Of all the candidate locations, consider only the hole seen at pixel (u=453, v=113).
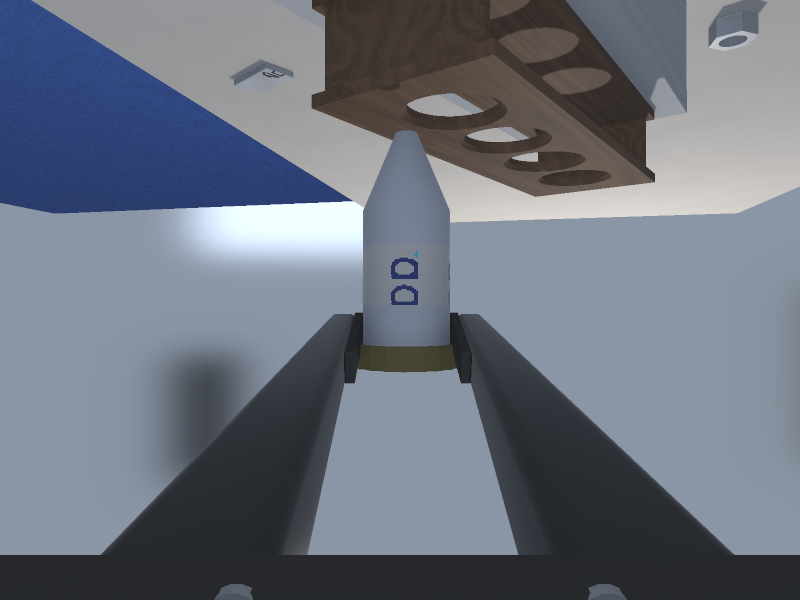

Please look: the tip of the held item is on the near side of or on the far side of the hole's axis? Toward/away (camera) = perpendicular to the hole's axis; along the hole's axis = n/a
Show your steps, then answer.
Tip at [406, 133], hole at [453, 113]
Gap along the axis ≈ 8.8 mm
Pushed straight in, it lands at [406, 103]
Its miss has a component of 10.5 px to the near side
Scale that way ≈ 1.18 px/mm
Offset = 10.5 / 1.18 = 8.9 mm
=> Near side
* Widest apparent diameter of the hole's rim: 96 px
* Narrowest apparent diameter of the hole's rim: 33 px
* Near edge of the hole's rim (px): [455, 95]
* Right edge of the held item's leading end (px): [417, 133]
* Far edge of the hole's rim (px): [451, 128]
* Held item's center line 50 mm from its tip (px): [406, 304]
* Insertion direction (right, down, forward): [0.00, -1.00, 0.01]
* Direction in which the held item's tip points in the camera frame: [0.00, -1.00, 0.01]
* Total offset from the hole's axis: 16.6 mm
